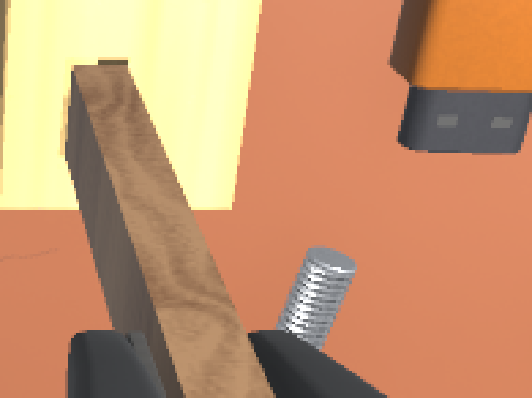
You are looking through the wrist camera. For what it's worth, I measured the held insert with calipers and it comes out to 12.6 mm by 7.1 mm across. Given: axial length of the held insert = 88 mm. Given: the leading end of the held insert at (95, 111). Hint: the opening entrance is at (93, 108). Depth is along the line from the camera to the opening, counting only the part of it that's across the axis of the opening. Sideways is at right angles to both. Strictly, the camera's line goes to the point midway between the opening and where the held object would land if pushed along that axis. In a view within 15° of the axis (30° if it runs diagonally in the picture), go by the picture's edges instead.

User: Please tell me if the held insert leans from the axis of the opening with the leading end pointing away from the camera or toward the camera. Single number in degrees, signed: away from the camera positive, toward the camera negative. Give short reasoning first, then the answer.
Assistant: Leading end at (95, 111)
50 mm back along its center line: (163, 304)
If it were straight, that would be at (169, 296)
The difference has a component of 4.8 px away from the camera
At about 8.82 px/mm, that's 4.8 / 8.82 = 0.5 mm
Its back end leans asin(0.5 / 50) = 1° that way, so its leading end points toward the camera
Answer: -1
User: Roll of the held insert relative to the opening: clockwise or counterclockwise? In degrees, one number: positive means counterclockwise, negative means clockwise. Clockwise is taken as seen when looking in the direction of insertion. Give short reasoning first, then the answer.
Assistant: Across its leading end, its midline runs from (68, 111) to (122, 111)
Matched to the opening, that would run from (68, 111) to (122, 111)
So it's rolled about 0°
Answer: 0
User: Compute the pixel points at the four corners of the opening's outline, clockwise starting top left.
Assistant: (65, 58), (129, 58), (119, 156), (58, 156)
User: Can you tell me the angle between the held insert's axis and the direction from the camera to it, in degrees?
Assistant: 23°
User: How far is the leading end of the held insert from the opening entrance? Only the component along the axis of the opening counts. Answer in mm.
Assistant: 1.9 mm
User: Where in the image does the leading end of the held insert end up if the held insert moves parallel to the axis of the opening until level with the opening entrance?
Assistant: (93, 106)
